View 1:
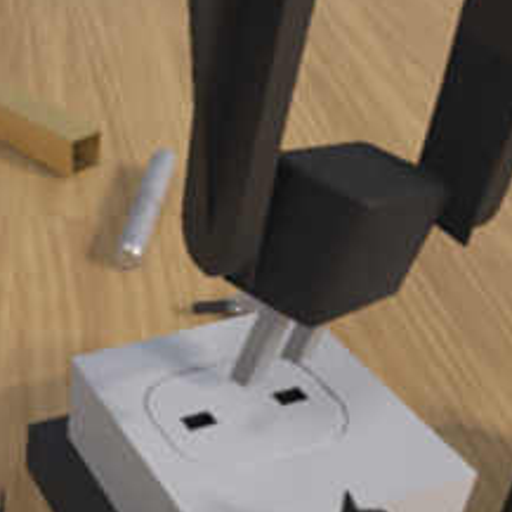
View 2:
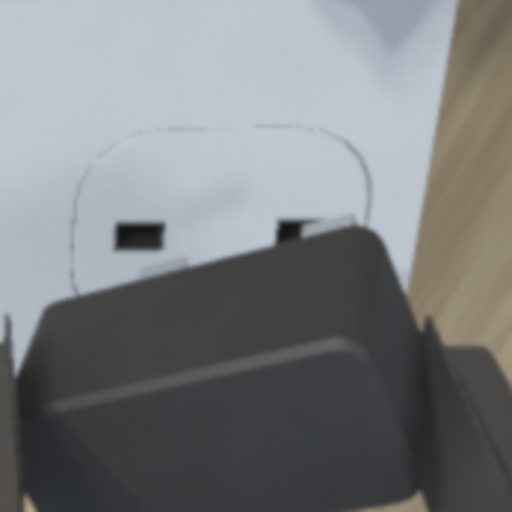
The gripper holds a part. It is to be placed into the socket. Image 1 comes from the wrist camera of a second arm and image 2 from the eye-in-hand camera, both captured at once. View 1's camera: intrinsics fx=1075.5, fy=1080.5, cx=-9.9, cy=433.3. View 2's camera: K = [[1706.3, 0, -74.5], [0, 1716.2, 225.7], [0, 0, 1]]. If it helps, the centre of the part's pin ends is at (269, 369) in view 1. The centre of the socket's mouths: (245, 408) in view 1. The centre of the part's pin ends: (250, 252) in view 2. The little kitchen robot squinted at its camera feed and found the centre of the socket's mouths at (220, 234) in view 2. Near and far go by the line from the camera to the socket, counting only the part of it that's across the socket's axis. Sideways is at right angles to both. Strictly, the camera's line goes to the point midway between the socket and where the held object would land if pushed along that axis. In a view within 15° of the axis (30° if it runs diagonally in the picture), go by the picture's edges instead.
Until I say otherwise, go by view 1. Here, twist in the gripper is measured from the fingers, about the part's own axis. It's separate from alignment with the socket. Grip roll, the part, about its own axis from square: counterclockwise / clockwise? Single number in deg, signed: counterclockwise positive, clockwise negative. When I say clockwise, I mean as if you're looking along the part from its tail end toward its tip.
27

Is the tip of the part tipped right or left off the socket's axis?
Left

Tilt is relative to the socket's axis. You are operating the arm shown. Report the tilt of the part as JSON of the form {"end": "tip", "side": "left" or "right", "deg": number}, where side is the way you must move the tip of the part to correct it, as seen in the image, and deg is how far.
{"end": "tip", "side": "right", "deg": 14}
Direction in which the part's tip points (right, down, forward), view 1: [-0.28, 0.81, 0.52]

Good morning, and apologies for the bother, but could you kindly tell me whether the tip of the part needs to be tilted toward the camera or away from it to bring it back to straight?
Away

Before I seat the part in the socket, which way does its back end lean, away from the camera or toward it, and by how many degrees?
Away from the camera, by 13 degrees.

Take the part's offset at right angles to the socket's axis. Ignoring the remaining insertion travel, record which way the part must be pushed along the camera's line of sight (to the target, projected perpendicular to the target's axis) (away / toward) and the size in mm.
Away, 5 mm

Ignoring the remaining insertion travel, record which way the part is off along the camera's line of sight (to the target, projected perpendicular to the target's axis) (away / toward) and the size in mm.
Toward, 5 mm
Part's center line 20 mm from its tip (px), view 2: (228, 341)
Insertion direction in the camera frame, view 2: [-0.05, -0.50, 0.86]
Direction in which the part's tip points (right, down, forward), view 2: [0.28, -0.50, 0.82]
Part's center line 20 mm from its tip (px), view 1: (313, 280)

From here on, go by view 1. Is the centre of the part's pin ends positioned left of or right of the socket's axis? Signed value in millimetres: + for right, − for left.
4

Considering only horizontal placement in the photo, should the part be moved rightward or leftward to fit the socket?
It should be moved leftward.
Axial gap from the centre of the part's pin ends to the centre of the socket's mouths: 15 mm
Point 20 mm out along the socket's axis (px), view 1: (258, 330)
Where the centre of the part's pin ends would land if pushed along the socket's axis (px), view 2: (226, 194)
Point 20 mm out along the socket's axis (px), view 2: (251, 316)
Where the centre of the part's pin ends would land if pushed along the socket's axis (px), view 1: (259, 426)

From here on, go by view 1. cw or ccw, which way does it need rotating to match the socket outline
cw

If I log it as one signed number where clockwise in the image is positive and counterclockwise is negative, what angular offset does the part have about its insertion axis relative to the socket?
-27°

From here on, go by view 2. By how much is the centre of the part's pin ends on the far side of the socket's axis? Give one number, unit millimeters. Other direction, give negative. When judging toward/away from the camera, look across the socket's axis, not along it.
-6

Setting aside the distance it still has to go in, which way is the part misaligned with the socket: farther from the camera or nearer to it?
Nearer
